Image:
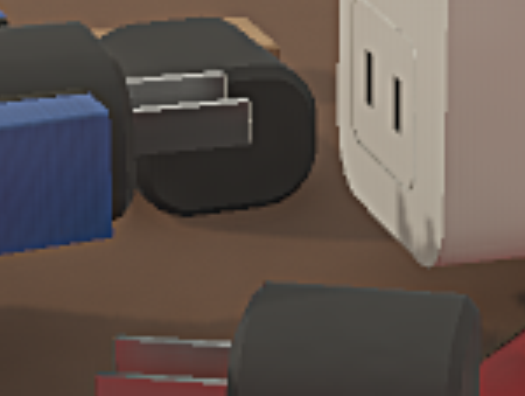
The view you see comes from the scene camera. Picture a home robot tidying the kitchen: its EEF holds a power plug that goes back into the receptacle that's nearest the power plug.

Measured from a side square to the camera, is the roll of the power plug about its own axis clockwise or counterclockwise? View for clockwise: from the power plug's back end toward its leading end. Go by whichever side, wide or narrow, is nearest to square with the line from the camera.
Clockwise
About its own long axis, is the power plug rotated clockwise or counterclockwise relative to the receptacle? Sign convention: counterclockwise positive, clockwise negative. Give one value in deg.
0
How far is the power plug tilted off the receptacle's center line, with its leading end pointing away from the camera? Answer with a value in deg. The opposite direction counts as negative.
0
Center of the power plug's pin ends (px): [237, 107]
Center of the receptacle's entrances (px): [382, 91]
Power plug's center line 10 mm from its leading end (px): [170, 113]
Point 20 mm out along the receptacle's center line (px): [251, 103]
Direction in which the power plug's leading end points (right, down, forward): [0.93, -0.16, 0.32]
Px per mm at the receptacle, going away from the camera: 2.1
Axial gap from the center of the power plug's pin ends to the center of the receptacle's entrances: 22 mm
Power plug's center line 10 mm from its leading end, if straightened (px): [170, 113]
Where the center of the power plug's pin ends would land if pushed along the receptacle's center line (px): [383, 94]
